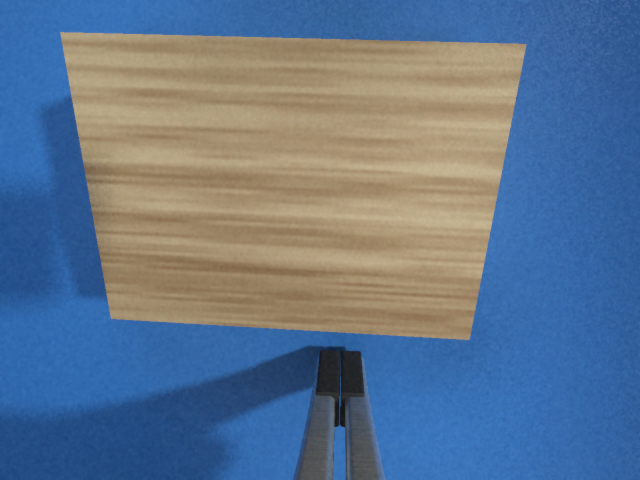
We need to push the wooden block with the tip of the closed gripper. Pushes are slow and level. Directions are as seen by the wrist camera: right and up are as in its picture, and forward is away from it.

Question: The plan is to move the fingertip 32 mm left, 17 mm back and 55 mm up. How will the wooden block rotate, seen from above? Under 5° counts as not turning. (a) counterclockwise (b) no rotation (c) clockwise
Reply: c
